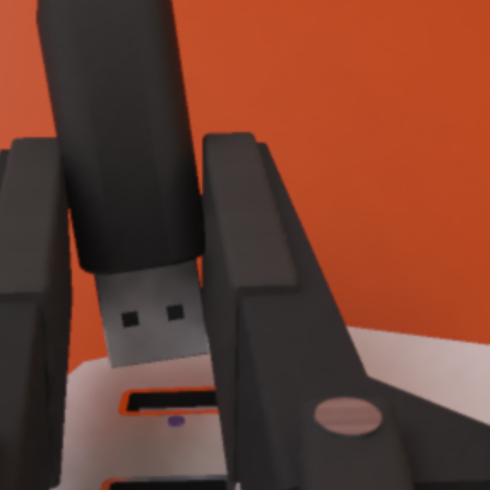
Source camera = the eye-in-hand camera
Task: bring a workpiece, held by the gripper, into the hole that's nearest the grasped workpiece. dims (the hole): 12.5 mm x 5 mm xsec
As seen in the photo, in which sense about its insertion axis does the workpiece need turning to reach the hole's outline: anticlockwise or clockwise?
clockwise

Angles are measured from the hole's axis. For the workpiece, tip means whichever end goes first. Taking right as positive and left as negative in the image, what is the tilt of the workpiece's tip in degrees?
4.3°

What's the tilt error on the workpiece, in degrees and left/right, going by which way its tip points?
4.3° right

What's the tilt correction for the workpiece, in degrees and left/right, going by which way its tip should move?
4.3° left

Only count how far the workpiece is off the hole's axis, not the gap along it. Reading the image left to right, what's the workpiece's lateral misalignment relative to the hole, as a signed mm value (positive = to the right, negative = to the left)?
-2 mm

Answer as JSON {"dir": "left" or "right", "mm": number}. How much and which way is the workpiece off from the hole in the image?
{"dir": "left", "mm": 2}

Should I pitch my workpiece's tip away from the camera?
Yes.

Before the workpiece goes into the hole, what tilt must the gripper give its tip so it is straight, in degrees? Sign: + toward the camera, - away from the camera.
-6.5°
